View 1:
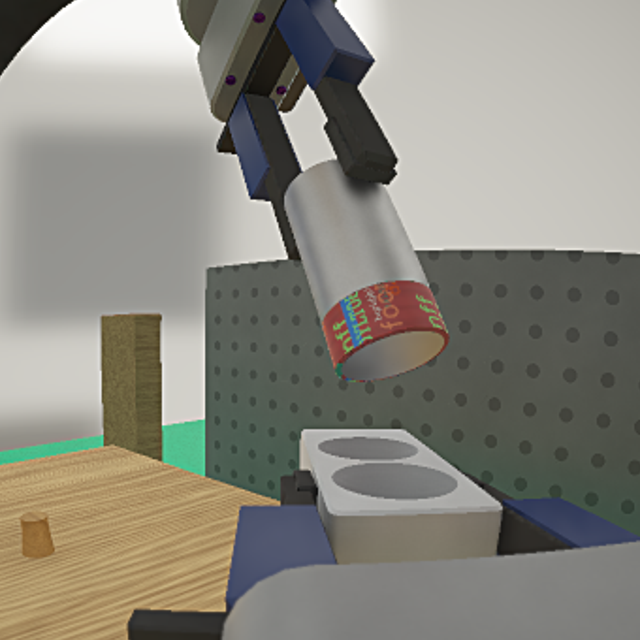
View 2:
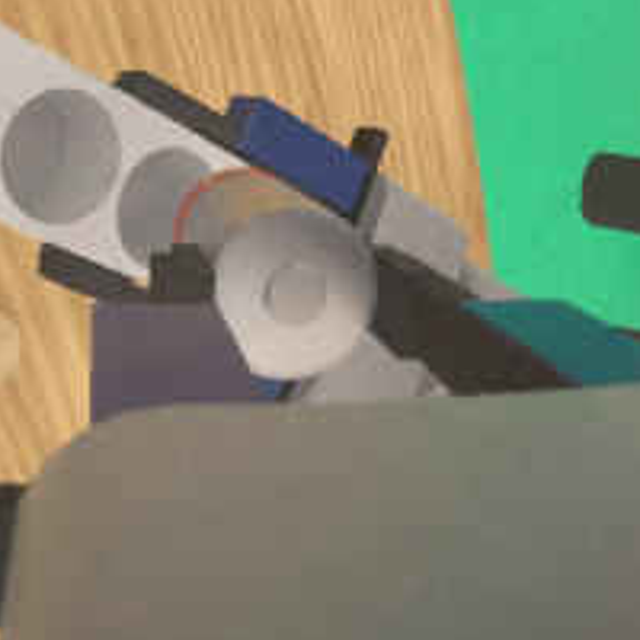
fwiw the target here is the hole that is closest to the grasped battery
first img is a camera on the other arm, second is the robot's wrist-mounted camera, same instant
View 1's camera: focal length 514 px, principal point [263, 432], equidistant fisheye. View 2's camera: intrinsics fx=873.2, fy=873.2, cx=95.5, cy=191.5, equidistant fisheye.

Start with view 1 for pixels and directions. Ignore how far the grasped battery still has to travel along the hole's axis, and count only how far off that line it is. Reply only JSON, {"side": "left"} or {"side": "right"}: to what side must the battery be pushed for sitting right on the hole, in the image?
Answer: {"side": "right"}

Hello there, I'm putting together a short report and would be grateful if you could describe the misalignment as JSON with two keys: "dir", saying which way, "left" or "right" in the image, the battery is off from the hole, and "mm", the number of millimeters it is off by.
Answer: {"dir": "left", "mm": 2.0}

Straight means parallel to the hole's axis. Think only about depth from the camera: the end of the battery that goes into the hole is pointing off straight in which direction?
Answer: Toward the camera

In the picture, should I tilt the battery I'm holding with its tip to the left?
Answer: Yes

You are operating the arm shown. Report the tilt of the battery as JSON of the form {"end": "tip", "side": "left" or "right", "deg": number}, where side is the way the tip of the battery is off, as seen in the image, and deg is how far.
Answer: {"end": "tip", "side": "right", "deg": 19}

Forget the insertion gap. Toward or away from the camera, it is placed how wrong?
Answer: Too far away from the camera

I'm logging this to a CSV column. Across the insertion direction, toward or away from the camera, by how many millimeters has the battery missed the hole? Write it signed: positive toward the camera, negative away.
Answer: -1.9
